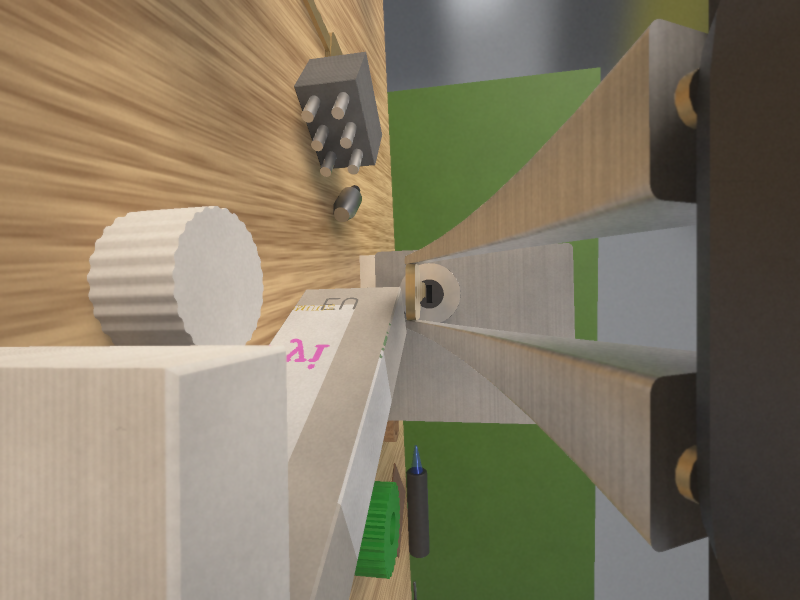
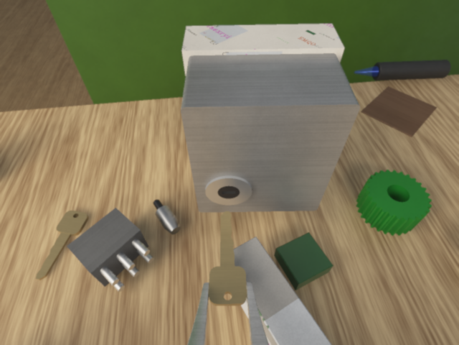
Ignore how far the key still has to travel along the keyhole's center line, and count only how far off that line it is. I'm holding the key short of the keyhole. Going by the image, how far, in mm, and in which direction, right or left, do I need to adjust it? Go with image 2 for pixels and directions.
0.9 mm, right

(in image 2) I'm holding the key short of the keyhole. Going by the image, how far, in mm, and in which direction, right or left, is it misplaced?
0.9 mm, left

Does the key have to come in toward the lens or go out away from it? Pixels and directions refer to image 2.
in

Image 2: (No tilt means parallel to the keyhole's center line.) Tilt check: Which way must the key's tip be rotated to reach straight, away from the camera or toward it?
The tip must be rotated 2° toward the camera.

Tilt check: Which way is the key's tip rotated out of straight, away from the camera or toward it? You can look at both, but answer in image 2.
The tip is rotated 2° away from the camera.

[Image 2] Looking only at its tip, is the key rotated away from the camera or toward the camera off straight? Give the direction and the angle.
Away from the camera, 2°
